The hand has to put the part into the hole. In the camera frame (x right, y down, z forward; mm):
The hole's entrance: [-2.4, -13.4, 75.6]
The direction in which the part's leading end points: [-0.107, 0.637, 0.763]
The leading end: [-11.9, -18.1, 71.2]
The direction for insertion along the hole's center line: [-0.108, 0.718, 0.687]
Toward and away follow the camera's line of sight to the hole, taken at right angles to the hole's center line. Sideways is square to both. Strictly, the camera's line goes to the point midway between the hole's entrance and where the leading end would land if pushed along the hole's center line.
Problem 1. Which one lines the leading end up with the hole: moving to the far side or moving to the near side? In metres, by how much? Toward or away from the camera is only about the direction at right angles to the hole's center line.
0.000 m
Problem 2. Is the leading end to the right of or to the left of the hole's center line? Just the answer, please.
left
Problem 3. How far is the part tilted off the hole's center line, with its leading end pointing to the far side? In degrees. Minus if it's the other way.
+6
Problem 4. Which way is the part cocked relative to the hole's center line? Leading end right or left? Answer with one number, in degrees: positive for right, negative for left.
0
